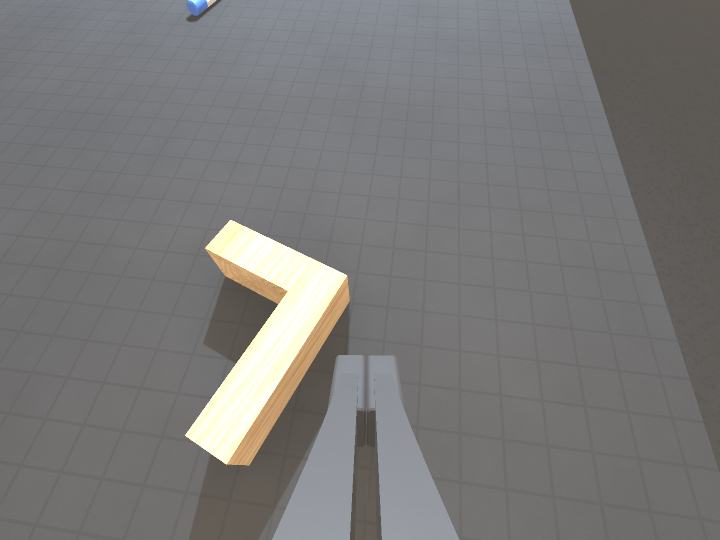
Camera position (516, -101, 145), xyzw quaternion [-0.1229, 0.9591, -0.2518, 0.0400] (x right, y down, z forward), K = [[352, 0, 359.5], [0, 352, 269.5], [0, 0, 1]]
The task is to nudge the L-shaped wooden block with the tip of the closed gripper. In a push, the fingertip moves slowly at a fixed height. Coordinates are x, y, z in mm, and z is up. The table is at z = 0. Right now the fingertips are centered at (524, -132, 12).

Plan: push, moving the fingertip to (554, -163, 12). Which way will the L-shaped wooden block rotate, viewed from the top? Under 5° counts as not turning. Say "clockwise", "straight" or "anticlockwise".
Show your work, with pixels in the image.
The push goes from (366, 371) to (315, 282).
In the image, it goes mostly up.
The center of mass is at (275, 321).
The push's line passes right of the center of mass.
Pushing up, right of the center of mass, turns it counterclockwise.
Answer: anticlockwise
